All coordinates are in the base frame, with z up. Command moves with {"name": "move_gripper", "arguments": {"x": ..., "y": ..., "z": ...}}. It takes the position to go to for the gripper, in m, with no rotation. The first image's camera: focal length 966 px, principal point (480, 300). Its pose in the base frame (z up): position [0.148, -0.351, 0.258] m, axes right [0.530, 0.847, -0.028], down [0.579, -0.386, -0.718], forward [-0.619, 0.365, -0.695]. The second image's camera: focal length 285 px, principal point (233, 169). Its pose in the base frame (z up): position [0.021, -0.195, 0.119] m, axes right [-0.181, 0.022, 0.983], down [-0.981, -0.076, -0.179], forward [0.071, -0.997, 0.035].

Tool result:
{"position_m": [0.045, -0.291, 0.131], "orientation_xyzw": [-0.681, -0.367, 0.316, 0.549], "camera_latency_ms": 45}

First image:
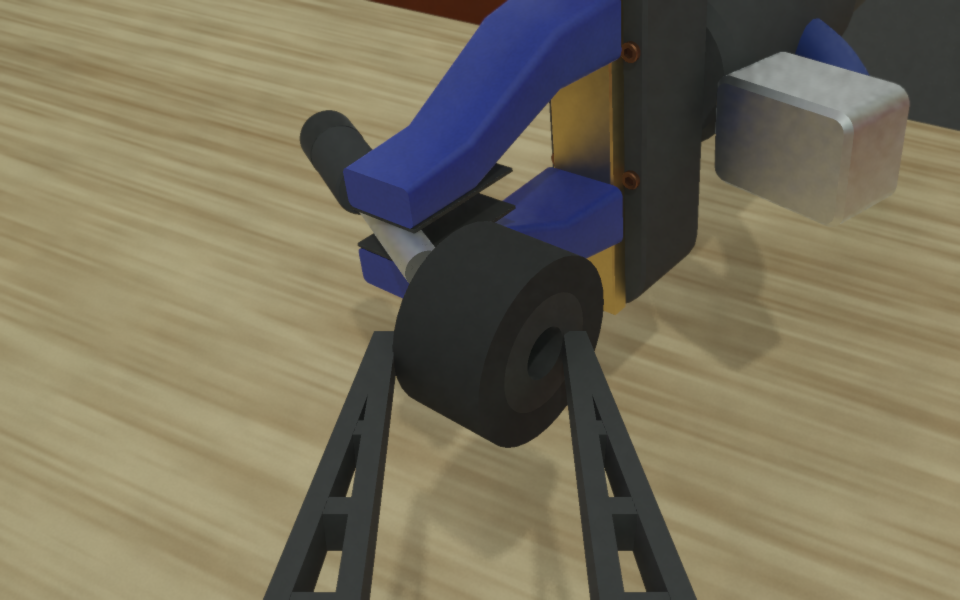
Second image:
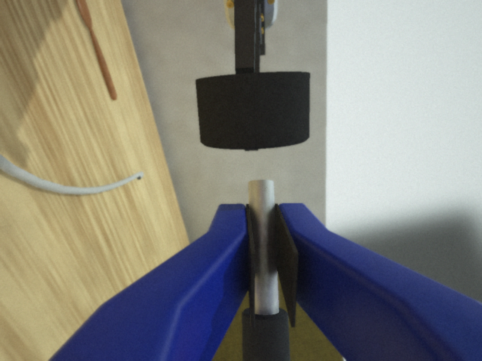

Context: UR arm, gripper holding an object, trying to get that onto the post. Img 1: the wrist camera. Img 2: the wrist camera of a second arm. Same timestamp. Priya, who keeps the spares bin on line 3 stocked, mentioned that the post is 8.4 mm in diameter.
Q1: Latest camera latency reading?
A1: 45 ms
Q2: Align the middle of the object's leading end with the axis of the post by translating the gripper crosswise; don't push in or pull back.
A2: {"name": "move_gripper", "arguments": {"x": 0.045, "y": -0.292, "z": 0.133}}
